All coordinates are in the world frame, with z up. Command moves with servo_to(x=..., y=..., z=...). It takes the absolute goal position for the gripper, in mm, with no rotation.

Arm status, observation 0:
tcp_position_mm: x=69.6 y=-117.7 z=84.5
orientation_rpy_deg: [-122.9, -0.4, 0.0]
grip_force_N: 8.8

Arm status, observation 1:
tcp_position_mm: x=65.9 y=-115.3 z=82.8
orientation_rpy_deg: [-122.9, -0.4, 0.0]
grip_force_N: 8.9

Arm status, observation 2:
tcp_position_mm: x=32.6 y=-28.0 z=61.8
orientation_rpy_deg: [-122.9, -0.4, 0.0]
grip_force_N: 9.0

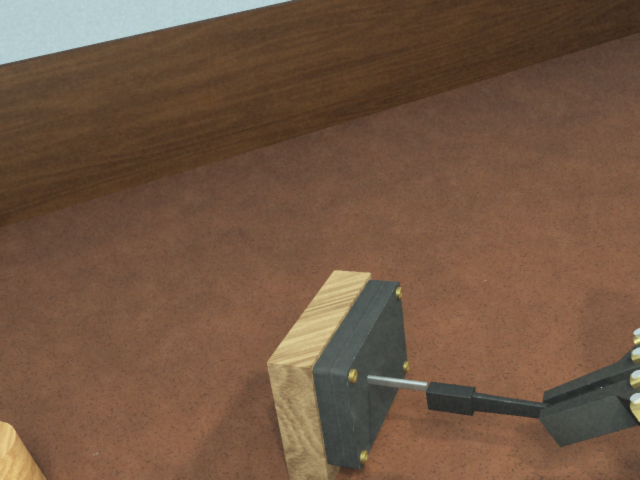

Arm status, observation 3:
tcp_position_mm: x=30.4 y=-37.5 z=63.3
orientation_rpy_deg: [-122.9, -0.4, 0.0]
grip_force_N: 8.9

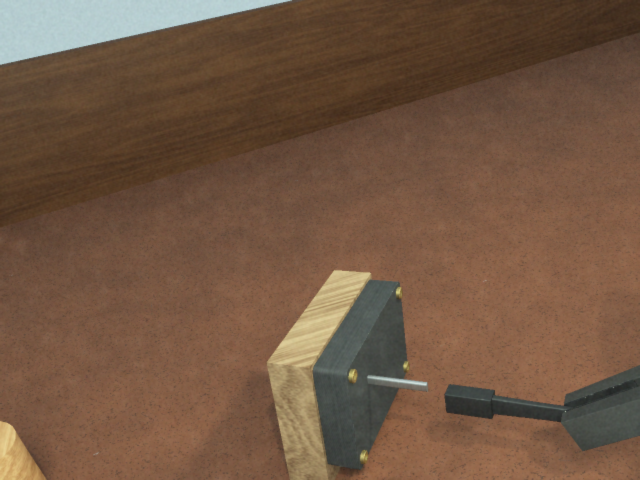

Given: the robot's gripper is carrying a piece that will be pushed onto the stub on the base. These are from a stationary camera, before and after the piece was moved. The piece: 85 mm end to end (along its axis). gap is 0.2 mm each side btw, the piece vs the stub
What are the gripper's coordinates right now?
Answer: x=30.4 y=-37.5 z=63.3
